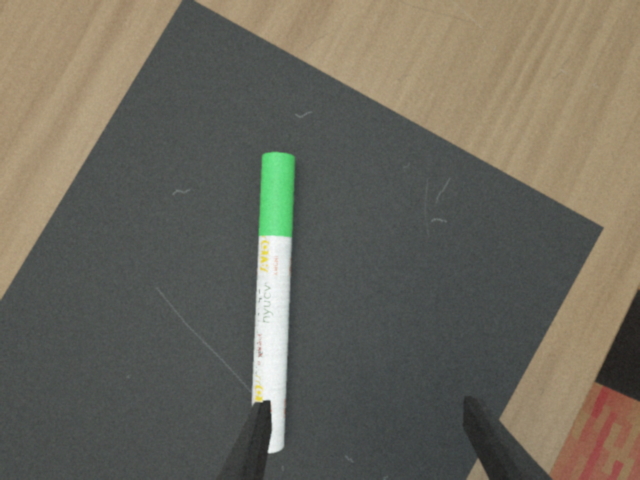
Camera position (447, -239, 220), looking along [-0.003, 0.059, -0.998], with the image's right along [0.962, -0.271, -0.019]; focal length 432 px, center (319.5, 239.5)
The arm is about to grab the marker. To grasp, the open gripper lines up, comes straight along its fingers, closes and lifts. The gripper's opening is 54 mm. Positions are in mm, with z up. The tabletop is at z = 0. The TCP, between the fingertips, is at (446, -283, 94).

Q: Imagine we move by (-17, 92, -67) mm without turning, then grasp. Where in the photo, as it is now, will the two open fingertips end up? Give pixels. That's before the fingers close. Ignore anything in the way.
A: (201, 171) and (320, 168)

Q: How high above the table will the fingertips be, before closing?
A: 28 mm

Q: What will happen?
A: The fingers miss it, and close on air.

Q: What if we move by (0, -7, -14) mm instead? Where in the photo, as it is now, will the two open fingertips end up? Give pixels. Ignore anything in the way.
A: (283, 419) and (454, 416)

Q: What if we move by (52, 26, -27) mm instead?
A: (405, 274) and (561, 271)

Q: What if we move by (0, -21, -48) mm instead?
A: (301, 423) and (440, 421)

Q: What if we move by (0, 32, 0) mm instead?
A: (242, 305) and (430, 301)

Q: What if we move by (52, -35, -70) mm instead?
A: (427, 405) and (550, 403)

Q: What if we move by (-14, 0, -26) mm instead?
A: (242, 399) and (399, 396)

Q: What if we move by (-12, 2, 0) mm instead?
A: (228, 419) and (418, 416)

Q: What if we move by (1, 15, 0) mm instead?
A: (260, 361) and (449, 358)
